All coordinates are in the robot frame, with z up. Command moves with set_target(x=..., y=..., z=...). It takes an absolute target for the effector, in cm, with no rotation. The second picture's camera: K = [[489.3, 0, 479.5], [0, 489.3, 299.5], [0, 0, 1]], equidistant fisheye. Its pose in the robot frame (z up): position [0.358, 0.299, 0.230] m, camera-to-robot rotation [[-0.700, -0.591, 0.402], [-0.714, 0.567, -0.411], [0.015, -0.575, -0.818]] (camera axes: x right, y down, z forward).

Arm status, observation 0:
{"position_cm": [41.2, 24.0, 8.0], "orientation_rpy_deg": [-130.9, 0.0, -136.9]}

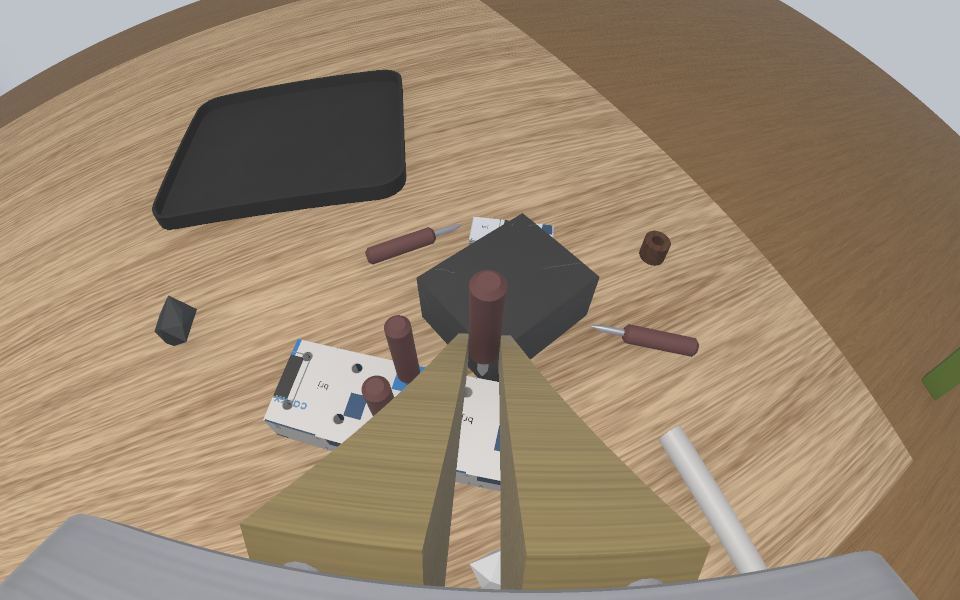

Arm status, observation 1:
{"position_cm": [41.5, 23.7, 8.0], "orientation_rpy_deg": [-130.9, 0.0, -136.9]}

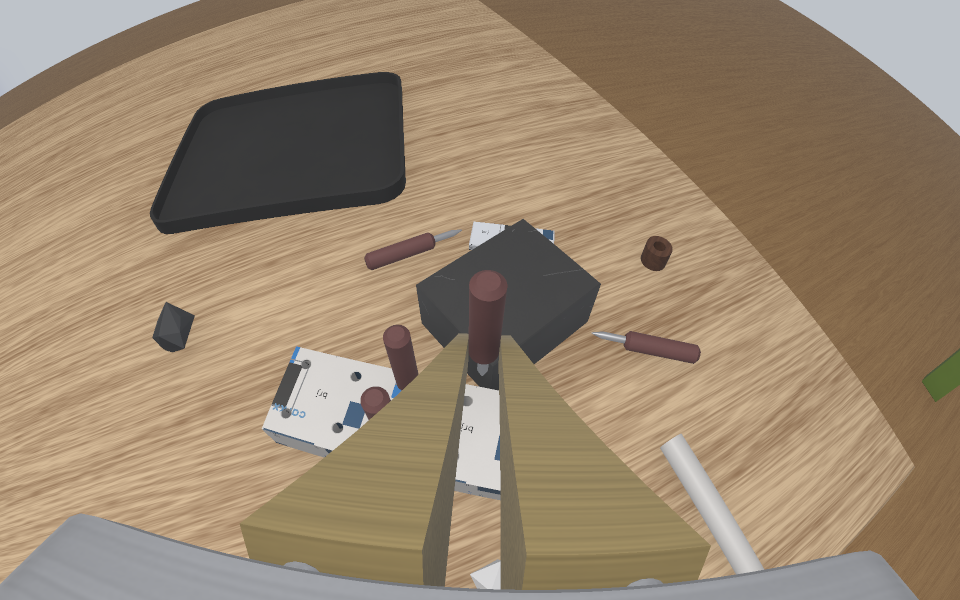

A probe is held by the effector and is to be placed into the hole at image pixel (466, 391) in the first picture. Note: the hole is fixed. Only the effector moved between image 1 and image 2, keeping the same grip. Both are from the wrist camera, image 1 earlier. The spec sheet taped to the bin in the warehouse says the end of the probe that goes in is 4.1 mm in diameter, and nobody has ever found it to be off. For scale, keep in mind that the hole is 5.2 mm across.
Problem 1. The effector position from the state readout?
[41.5, 23.7, 8.0]
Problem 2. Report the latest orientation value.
[-130.9, 0.0, -136.9]
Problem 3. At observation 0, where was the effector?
[41.2, 24.0, 8.0]
